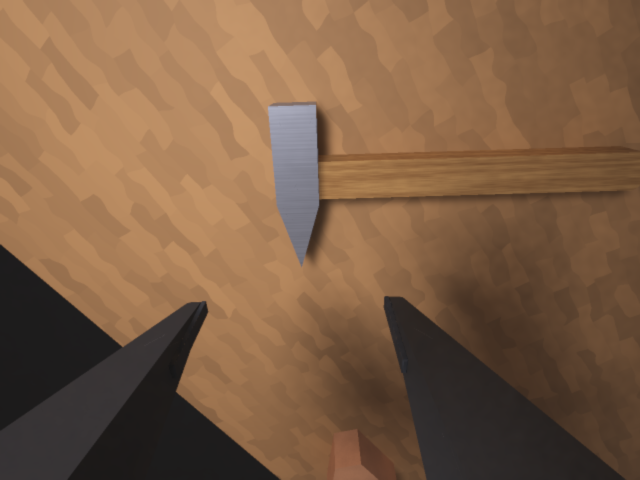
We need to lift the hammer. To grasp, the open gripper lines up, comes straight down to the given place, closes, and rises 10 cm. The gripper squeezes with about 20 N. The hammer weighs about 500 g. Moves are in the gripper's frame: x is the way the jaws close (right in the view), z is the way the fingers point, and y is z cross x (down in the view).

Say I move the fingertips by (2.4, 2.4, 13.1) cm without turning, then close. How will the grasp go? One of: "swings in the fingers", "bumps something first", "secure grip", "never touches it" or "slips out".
bumps something first
